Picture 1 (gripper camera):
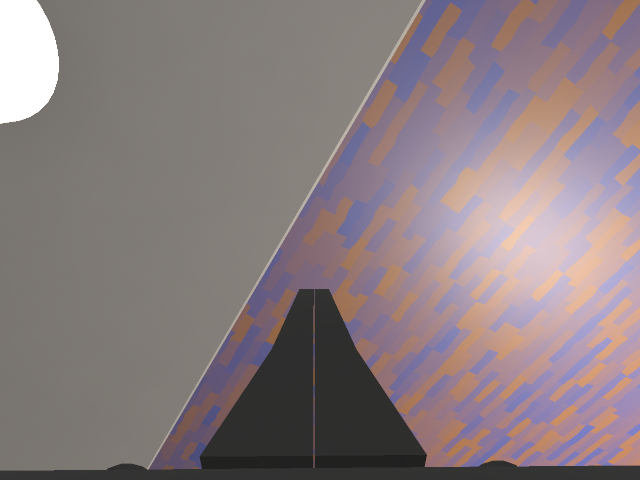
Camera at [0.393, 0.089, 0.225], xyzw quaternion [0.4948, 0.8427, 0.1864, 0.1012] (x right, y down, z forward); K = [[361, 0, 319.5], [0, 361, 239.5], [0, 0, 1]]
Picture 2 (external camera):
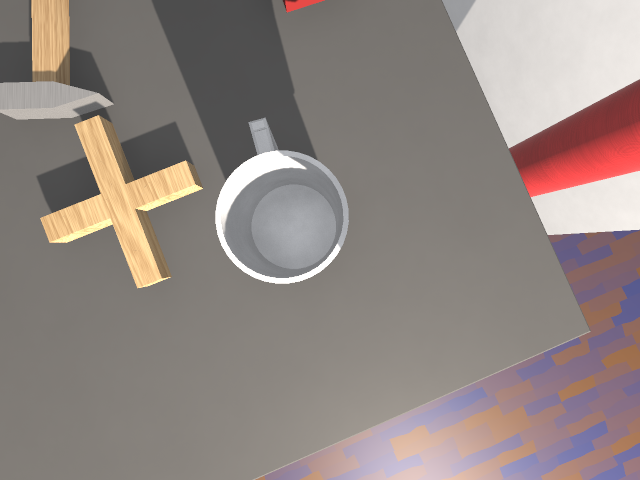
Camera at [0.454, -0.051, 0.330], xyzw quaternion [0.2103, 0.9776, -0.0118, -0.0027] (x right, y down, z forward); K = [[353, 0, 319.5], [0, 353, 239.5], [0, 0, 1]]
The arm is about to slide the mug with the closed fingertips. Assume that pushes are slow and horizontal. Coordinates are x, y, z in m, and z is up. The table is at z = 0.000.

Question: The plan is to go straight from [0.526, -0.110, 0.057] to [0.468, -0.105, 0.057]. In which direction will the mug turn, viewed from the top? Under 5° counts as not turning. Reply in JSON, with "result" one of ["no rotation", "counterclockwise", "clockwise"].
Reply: {"result": "clockwise"}
